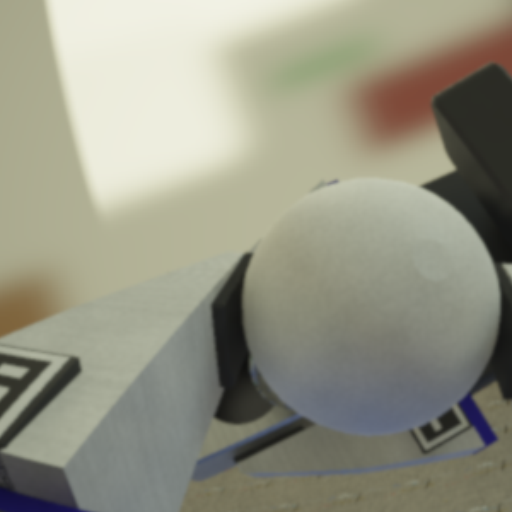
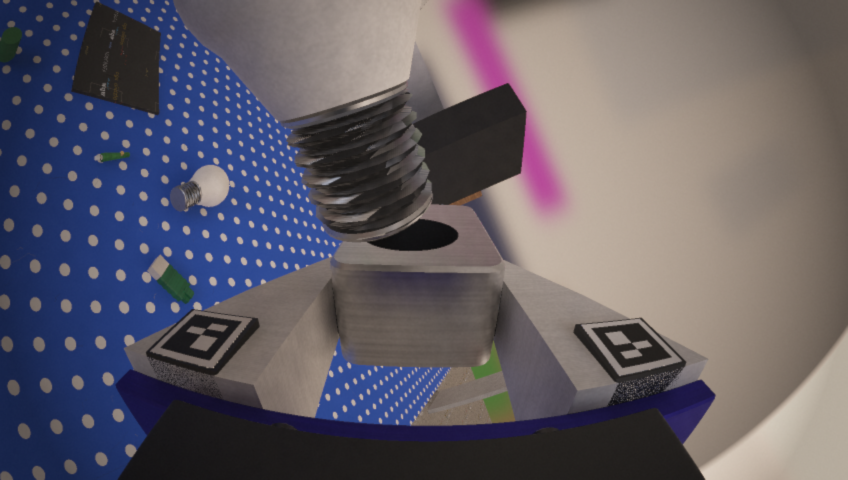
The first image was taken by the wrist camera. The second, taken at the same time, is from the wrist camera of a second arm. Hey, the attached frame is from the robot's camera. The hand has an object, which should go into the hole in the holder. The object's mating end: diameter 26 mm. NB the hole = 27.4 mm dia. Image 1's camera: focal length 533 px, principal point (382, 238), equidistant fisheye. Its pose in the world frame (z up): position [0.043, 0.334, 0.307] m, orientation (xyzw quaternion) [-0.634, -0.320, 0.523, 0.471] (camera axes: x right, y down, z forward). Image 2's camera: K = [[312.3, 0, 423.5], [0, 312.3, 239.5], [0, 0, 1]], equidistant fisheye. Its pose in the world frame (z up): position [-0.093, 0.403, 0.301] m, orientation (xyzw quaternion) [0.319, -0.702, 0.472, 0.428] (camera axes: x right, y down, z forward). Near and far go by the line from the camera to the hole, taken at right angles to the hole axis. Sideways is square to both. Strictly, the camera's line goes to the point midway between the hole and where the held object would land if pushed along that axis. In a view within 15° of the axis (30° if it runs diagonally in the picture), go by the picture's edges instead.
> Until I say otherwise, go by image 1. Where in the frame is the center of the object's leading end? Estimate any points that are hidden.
(292, 365)
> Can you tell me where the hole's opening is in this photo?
(237, 379)
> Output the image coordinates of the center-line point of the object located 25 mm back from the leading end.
(320, 345)
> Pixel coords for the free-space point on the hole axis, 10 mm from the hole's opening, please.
(231, 370)
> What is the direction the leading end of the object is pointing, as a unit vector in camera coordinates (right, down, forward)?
[-0.41, 0.41, 0.82]
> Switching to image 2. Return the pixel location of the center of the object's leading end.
(377, 208)
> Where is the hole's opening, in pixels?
(409, 232)
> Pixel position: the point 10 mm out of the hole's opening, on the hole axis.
(410, 197)
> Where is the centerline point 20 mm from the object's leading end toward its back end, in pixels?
(350, 123)
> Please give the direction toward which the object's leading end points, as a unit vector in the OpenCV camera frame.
[0.20, 0.78, 0.60]
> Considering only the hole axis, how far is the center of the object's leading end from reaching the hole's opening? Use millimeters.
11.1 mm
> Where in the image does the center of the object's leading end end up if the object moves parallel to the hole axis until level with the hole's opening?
(378, 254)
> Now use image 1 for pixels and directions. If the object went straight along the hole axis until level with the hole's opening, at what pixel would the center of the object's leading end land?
(296, 376)
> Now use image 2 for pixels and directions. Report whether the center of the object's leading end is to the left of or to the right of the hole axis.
Left
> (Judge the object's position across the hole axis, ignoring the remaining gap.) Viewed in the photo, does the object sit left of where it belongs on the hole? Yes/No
Yes
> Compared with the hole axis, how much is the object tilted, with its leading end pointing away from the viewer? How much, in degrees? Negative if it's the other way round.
16
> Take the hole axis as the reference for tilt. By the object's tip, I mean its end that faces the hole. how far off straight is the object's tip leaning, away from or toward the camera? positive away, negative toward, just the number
+16°
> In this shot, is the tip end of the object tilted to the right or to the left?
It's tilted to the right.
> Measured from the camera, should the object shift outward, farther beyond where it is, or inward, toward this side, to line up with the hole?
Outward
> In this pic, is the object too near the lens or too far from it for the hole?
Too near
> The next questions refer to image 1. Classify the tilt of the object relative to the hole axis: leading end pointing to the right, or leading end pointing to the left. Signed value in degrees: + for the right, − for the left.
-16
